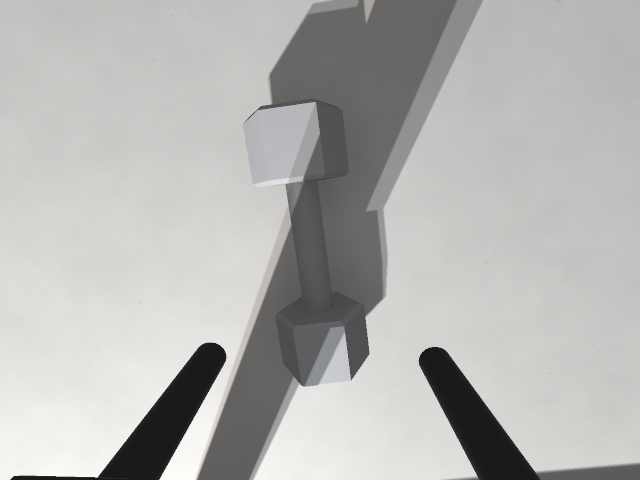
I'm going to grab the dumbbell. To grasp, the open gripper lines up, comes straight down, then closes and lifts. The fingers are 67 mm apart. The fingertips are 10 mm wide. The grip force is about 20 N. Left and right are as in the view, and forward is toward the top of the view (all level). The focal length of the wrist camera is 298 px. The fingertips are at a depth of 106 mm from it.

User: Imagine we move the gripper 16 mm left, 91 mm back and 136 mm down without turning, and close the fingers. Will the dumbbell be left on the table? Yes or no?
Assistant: Yes
